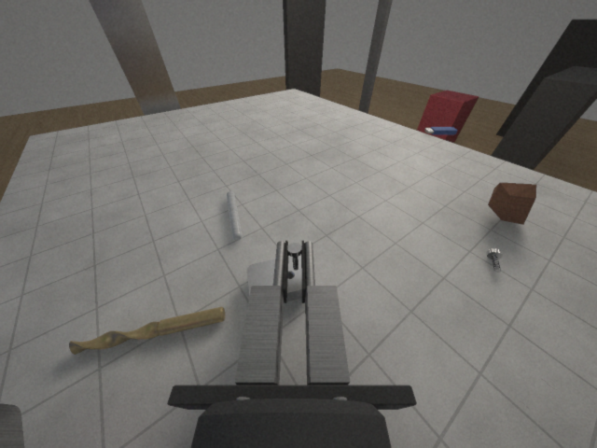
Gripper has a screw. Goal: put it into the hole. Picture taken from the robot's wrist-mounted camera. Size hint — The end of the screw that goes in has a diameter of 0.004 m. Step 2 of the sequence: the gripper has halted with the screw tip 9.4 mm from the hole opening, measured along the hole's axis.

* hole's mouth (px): x=289, y=275
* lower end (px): x=295, y=268
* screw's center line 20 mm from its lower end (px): x=294, y=247
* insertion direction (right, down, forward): [0.00, 0.71, 0.71]
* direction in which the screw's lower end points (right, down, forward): [0.04, 0.79, 0.62]
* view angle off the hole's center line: 31°
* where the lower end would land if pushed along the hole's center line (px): x=296, y=275
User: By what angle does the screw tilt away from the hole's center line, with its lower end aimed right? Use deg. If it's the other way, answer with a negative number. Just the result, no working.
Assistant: 2
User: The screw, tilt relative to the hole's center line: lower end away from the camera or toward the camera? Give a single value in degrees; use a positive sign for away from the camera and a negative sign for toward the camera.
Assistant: -7
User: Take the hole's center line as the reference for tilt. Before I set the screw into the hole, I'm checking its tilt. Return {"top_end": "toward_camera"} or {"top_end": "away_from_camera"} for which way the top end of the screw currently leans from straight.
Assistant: {"top_end": "away_from_camera"}
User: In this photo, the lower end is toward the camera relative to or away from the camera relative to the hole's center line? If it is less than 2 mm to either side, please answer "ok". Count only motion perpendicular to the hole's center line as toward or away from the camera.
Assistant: ok
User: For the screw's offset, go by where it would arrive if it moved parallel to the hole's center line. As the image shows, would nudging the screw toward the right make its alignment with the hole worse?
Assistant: Yes
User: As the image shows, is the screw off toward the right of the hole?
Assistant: Yes
